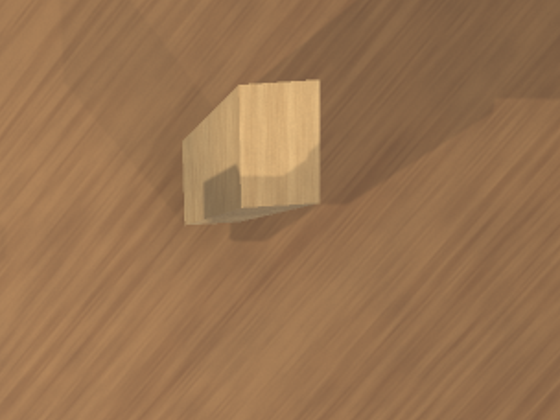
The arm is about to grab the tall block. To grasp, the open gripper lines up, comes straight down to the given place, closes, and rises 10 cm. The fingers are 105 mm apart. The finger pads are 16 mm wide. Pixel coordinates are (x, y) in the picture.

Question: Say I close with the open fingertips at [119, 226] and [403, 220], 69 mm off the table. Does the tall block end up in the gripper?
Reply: Yes
